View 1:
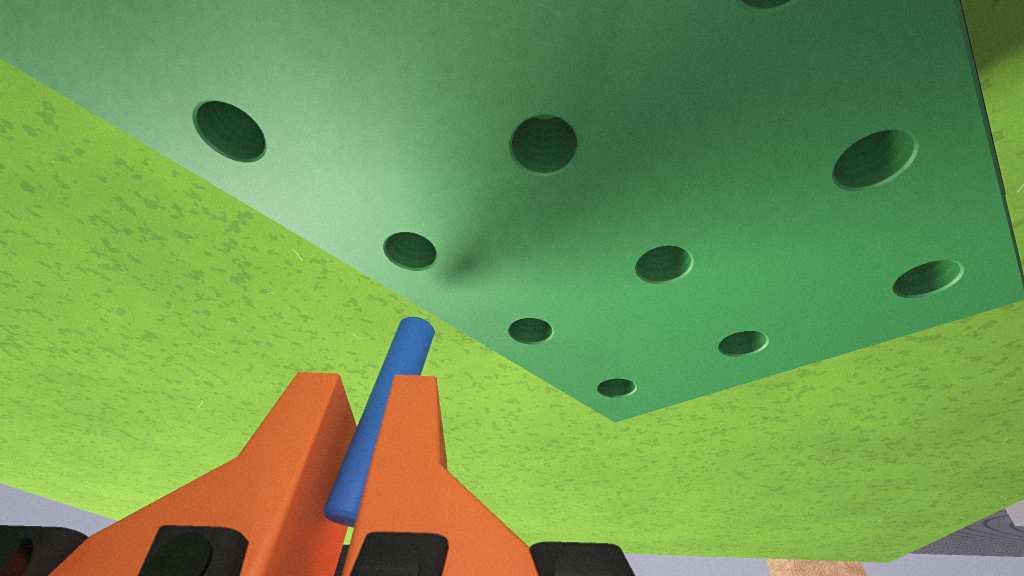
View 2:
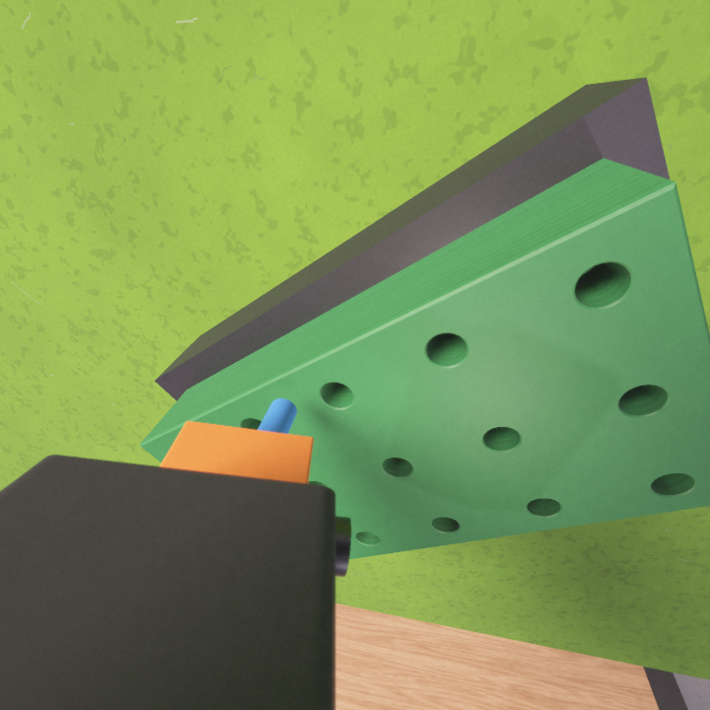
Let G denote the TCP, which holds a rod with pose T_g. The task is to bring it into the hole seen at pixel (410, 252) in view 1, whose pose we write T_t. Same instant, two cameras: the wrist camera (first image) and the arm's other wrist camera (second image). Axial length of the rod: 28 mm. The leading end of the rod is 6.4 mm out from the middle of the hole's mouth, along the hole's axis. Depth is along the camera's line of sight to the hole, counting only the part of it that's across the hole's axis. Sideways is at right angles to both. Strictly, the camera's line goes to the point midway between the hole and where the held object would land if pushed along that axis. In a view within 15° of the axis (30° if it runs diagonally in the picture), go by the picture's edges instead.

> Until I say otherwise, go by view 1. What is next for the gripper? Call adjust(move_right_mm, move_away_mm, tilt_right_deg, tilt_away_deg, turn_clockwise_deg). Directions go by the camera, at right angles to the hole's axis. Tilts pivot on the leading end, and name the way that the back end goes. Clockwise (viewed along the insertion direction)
adjust(-3.8, -8.9, 6, 0, 0)
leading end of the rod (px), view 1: (418, 326)
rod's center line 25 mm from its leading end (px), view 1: (355, 493)
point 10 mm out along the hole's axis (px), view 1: (395, 305)
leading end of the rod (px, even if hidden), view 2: (284, 407)
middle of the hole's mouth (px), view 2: (336, 396)
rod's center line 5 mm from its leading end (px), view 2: (276, 423)
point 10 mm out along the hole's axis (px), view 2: (325, 429)
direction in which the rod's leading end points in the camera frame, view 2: [0.13, -0.50, 0.86]
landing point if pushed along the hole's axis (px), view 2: (294, 388)
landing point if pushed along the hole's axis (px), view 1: (425, 294)
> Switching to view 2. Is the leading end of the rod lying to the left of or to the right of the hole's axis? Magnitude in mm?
left, 9.3 mm
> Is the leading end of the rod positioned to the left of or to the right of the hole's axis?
left
